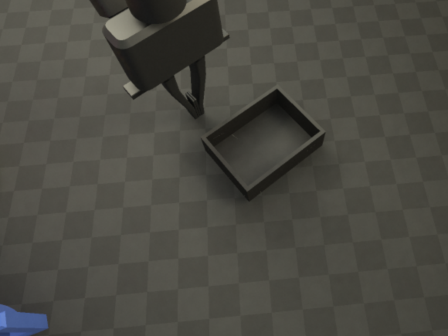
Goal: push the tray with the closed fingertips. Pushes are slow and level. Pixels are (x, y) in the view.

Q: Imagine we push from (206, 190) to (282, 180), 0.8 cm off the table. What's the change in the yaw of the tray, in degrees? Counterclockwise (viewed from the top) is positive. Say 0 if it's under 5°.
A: 38
